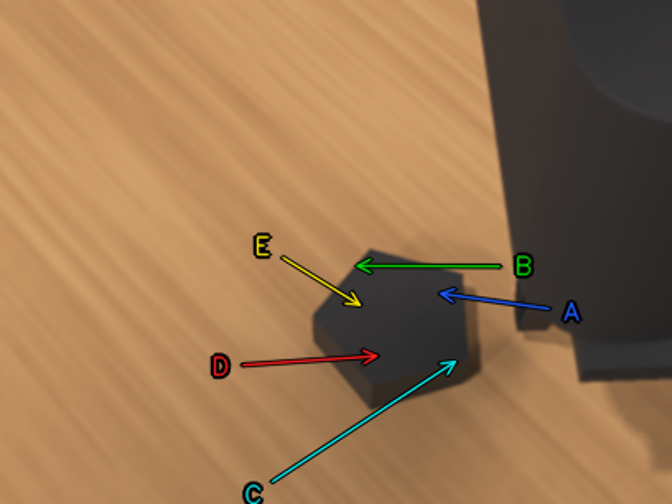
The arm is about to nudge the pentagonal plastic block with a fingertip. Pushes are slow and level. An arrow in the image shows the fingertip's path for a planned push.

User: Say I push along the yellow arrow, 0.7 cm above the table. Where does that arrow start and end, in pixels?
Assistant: From (282, 257) to (359, 304)

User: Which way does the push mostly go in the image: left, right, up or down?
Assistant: right

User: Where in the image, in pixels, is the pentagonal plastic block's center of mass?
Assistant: (395, 328)

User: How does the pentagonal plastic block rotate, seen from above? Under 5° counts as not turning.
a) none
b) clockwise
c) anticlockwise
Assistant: a
